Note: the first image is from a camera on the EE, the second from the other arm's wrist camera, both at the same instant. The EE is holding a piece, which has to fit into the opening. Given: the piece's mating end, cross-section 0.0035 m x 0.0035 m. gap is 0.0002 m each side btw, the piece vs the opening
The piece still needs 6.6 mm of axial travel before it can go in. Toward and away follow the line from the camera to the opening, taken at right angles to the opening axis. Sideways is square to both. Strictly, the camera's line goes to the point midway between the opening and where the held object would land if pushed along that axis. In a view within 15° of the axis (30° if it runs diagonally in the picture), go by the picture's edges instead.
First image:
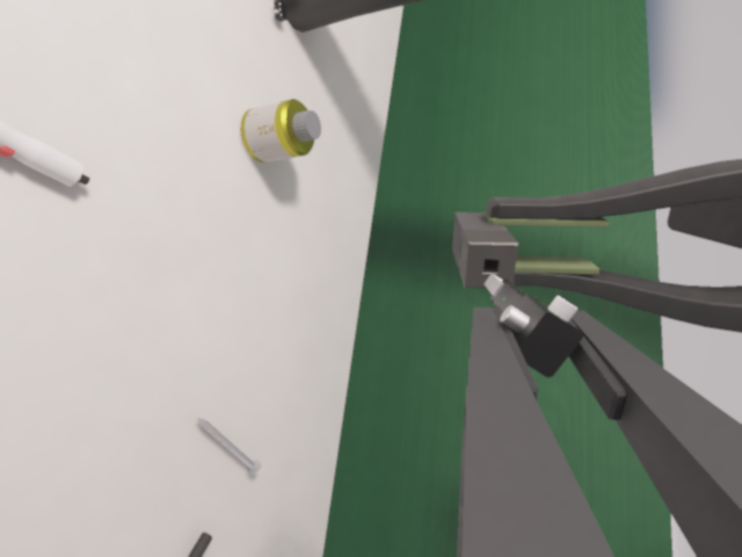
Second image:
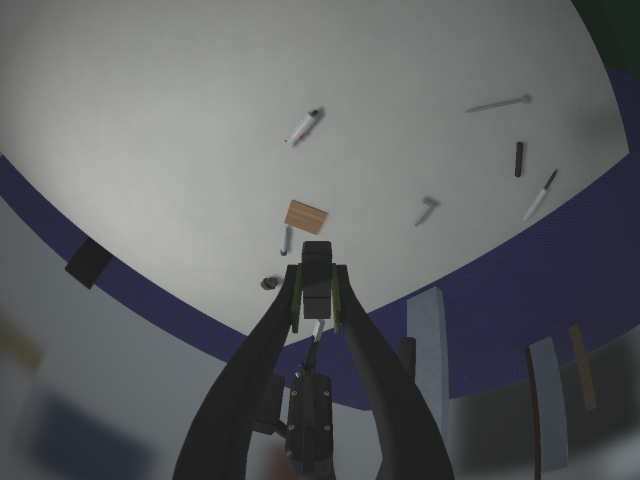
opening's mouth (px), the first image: (491, 266)
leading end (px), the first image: (493, 281)
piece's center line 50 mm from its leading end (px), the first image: (540, 335)
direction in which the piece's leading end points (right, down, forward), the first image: [0.11, -0.16, 0.98]
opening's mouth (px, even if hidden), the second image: (317, 311)
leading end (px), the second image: (321, 320)
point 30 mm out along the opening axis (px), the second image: (317, 349)
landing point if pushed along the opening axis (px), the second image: (321, 311)
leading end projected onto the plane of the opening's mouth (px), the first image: (489, 273)

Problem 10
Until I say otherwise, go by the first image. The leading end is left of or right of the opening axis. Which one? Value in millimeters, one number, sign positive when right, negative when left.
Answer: -1.3

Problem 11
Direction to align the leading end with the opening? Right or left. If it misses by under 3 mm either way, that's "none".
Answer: none

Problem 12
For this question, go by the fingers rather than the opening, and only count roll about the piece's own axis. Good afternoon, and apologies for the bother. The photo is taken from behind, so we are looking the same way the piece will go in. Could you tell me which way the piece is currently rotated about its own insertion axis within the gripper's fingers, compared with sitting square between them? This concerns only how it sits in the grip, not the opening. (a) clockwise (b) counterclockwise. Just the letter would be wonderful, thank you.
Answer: a

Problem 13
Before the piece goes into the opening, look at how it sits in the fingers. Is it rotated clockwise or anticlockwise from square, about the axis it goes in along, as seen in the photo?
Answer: It's rotated clockwise from square.

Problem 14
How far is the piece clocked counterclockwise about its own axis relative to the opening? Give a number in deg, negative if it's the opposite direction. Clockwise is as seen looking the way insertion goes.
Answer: -31

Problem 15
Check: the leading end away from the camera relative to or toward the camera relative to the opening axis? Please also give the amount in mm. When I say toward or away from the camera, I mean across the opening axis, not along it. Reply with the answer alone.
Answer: away, 1.6 mm

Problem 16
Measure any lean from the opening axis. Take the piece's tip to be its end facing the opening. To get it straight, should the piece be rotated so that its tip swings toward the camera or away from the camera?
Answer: Toward the camera

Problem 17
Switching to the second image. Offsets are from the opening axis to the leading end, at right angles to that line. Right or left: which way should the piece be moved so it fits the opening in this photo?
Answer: left

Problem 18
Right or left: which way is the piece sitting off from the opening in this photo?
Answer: right

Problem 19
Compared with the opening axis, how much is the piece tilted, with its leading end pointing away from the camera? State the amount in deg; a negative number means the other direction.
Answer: -3

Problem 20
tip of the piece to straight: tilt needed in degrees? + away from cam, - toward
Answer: +3°

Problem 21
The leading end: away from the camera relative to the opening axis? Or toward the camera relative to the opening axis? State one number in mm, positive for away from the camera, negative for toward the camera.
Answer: 0.3
